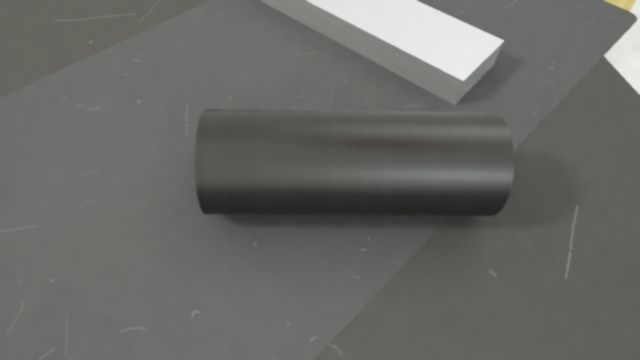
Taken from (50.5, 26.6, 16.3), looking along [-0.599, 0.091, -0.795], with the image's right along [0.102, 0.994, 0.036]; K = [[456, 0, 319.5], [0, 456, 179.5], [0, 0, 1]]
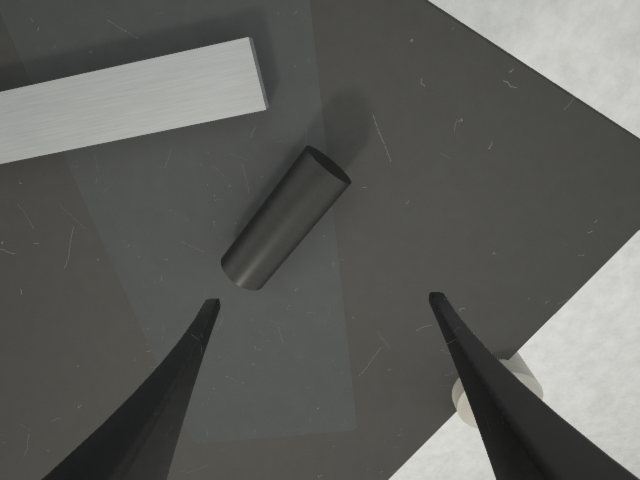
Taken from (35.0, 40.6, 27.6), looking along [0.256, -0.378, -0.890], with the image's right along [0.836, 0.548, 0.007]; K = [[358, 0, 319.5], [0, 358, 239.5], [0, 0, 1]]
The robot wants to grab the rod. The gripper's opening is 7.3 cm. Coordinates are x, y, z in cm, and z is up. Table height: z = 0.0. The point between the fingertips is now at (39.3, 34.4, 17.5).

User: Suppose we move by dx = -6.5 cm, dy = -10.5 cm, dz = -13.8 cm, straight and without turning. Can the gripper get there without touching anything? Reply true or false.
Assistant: true

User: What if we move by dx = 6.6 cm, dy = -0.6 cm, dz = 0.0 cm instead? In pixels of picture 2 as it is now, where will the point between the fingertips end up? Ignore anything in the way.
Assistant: (452, 383)

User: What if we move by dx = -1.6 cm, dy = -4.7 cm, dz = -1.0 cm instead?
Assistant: (227, 344)

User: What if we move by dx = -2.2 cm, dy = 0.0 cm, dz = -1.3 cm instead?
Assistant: (273, 251)

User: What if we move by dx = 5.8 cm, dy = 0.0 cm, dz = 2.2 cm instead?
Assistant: (469, 415)

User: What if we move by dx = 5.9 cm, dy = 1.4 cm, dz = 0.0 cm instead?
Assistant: (475, 342)

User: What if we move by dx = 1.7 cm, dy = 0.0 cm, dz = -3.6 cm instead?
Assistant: (354, 268)

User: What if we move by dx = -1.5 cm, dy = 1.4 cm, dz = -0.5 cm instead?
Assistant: (310, 243)
